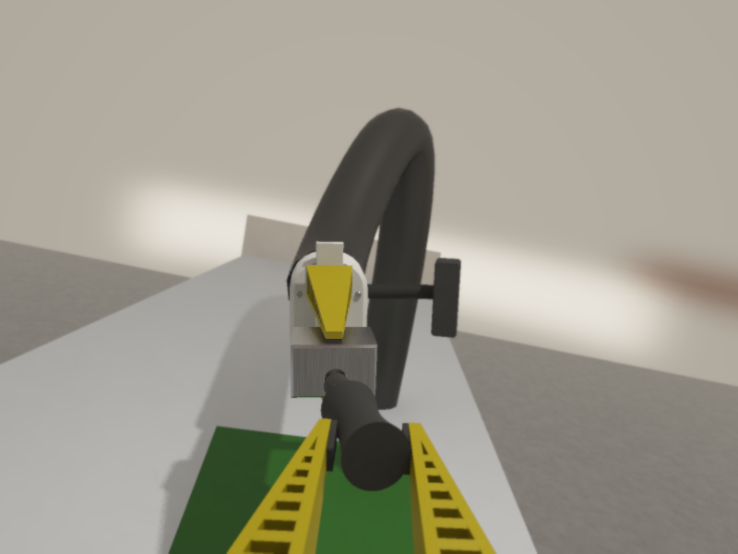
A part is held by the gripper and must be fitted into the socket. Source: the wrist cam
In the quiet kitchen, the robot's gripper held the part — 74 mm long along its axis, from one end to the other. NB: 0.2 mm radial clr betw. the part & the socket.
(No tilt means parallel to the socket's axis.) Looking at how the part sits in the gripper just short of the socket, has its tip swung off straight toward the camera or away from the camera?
Its tip has swung 5° away from the camera.
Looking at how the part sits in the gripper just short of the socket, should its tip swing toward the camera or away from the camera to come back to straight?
Its tip should swing 5° toward the camera.
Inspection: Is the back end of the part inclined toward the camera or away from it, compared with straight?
The back end is inclined 5° toward the camera.
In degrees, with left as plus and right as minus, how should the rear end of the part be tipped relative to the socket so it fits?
+8°
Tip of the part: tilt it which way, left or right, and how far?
8° to the right
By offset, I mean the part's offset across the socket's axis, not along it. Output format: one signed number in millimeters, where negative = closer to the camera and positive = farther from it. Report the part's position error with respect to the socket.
-15.3
